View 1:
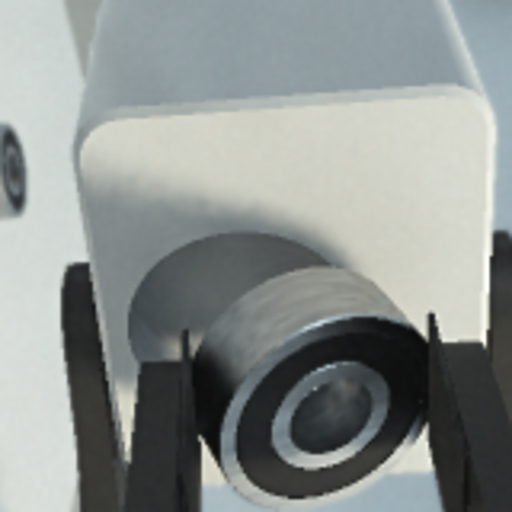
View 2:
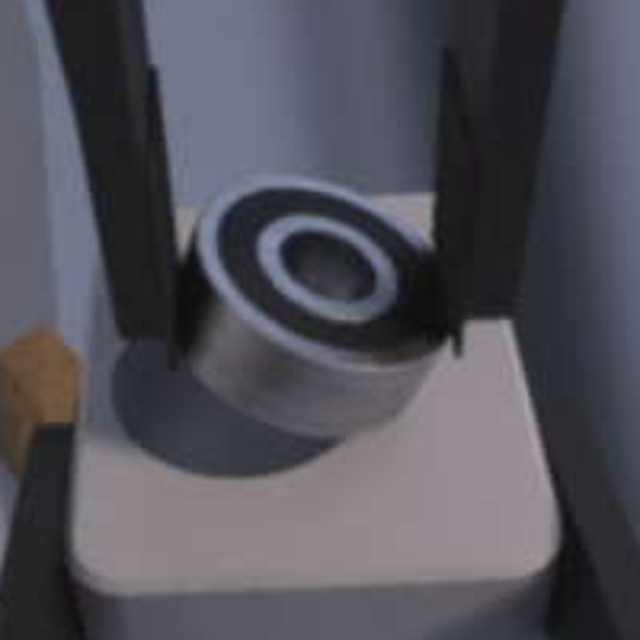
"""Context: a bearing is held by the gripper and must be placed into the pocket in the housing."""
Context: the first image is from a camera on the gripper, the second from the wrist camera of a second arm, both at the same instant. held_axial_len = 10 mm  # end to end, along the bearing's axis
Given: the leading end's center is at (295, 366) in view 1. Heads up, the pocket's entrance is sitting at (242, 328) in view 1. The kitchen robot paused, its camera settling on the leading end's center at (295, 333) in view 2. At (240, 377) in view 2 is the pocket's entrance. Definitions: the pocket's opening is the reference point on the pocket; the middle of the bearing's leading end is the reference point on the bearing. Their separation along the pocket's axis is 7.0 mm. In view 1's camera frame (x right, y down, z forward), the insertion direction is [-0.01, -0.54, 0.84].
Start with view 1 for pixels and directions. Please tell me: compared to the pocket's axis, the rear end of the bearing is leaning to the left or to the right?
Right
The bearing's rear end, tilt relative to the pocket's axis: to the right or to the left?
Right
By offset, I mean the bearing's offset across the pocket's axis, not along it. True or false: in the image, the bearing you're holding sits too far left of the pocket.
False
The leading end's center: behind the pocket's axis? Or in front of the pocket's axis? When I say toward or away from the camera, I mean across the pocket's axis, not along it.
Behind
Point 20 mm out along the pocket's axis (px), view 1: (246, 437)
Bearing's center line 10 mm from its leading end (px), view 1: (331, 417)
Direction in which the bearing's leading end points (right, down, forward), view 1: [-0.36, -0.49, 0.80]
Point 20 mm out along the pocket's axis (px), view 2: (228, 237)
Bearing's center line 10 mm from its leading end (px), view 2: (328, 265)
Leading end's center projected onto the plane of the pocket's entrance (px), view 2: (296, 380)
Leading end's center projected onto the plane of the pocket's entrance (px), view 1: (292, 330)
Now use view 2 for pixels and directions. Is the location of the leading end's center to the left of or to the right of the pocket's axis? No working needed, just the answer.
Right
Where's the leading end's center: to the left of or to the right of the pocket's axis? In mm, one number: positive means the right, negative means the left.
+6
